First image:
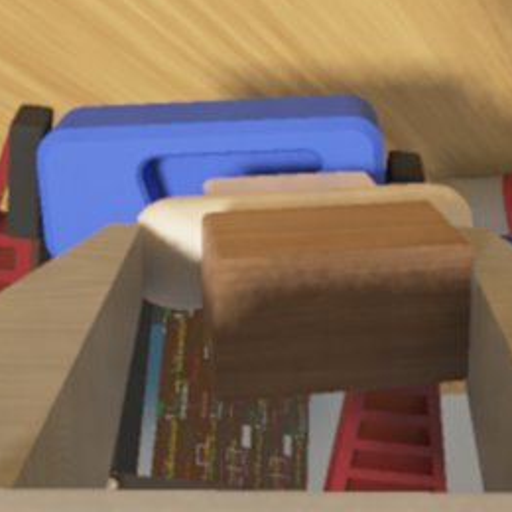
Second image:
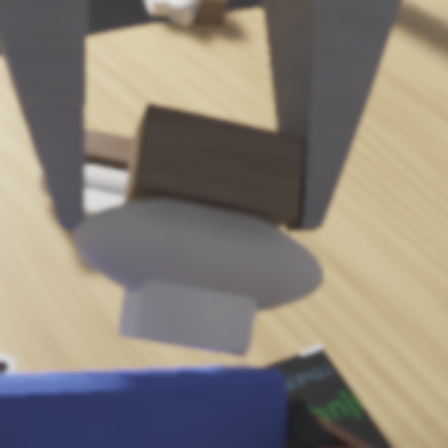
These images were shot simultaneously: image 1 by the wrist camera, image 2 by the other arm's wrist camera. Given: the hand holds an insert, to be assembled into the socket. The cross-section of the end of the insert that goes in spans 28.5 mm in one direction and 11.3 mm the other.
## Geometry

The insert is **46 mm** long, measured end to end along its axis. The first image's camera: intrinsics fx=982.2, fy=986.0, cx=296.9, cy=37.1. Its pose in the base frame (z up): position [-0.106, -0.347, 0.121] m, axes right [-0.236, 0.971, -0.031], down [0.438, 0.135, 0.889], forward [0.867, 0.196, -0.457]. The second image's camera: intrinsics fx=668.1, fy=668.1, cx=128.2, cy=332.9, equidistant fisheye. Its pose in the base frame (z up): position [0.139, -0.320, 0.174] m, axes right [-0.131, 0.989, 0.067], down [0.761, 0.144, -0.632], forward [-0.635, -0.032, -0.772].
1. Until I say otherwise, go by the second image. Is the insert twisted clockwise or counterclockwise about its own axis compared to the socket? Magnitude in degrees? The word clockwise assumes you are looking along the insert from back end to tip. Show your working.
Across its tip, its midline runs from (124, 336) to (249, 356)
Matched to the socket, that would run from (125, 335) to (247, 356)
So it's rolled about 3° clockwise
Answer: 3° clockwise
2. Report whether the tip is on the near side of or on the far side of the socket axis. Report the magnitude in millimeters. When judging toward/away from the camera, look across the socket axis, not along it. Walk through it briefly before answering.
The second image: tip at (188, 346), socket at (142, 372)
The first image: tip at (285, 205), socket at (232, 196)
Let g be the gap along the axis, d the offset away from the second image's camera, and s the offset to the right in the second image
s ≈ 9.3 mm
In the second image it looks 5.0 mm out along the axis: 1.0 g + 0.07 d = 5.0
In the first image it looks -0.3 mm out along the axis: 0.37 g - 0.93 d = -0.3
Solving: g = 4.8 mm, d = 2.2 mm
Answer: 2.2 mm to the far side
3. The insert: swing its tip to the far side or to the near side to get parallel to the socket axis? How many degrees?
5° to the far side
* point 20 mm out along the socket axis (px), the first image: (223, 244)
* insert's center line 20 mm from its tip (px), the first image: (307, 247)
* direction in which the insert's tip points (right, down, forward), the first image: [-0.18, -0.16, 0.97]
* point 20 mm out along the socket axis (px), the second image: (139, 272)
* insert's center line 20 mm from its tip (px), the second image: (201, 250)
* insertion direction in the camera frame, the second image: [0.03, 1.00, 0.01]
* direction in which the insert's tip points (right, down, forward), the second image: [-0.15, 0.99, -0.07]
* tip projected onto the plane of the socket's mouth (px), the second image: (188, 370)
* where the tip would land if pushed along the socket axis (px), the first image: (286, 194)
